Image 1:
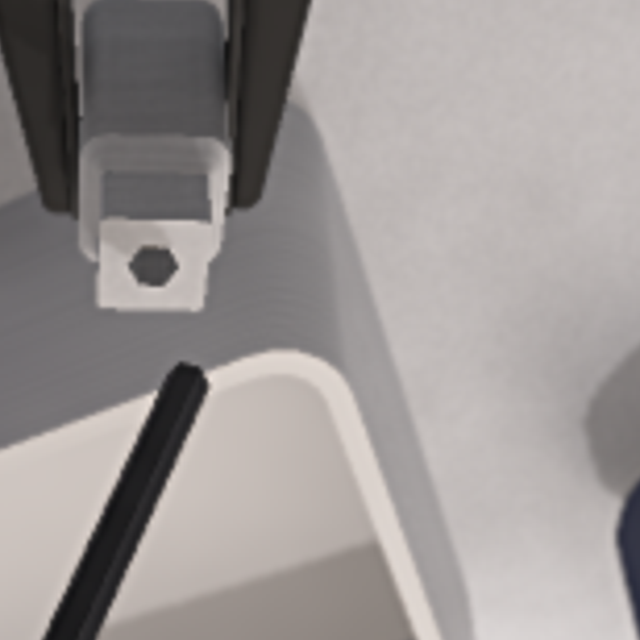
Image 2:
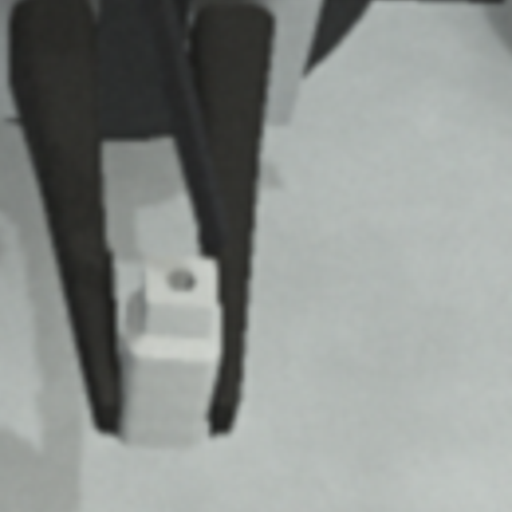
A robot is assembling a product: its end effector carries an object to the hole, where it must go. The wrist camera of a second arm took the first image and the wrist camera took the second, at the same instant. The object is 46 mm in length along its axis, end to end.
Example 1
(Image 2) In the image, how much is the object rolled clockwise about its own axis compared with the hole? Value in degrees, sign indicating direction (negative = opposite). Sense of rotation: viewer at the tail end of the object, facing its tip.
0
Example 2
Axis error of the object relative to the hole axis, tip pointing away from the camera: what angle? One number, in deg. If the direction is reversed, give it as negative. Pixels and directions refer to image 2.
4
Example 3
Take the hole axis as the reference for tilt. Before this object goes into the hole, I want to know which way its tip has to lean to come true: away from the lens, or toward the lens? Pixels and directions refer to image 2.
Toward the lens
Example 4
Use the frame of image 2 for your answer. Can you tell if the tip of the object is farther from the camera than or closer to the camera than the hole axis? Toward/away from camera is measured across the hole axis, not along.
Closer
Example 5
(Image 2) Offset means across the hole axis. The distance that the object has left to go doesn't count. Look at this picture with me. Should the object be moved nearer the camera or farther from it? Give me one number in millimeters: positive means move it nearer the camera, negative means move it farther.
-2.1 mm
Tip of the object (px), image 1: (189, 378)
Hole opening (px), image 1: (153, 266)
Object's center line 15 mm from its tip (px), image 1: (116, 536)
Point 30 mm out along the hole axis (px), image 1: (158, 605)
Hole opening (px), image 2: (181, 280)
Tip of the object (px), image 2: (216, 240)
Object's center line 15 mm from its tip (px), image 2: (185, 120)
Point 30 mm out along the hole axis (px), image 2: (223, 26)
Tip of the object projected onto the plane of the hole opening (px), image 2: (205, 299)
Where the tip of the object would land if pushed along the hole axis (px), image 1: (187, 297)
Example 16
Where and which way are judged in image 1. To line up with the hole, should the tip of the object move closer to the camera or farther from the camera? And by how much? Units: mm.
2.7 mm closer
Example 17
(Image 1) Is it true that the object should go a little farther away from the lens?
No
